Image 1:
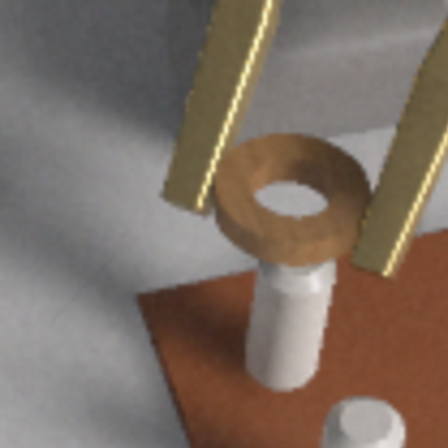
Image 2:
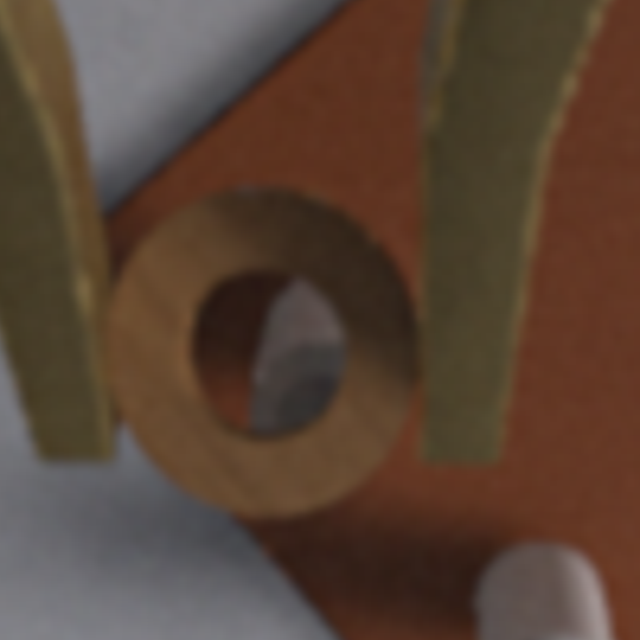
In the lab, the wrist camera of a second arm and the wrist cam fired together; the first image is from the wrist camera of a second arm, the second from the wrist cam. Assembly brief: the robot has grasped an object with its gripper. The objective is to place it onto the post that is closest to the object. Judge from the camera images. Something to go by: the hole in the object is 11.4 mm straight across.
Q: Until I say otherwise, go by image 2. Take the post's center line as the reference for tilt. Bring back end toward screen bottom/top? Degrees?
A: Toward screen bottom, 7°

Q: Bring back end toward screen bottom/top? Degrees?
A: Toward screen bottom, 7°

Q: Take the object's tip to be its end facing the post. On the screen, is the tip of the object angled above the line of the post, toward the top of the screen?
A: No

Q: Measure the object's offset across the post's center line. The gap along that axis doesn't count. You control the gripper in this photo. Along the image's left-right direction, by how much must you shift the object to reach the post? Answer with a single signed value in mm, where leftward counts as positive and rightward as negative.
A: -3.6 mm

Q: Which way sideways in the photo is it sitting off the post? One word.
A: left

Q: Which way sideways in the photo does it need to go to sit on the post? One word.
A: right

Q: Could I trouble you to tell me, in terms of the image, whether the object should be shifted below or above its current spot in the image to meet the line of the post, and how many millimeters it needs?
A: Below, 5.6 mm

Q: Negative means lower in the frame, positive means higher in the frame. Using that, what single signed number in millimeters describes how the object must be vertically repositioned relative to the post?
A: -5.6 mm

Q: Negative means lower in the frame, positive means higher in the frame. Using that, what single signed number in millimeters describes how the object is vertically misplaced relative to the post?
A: +5.6 mm
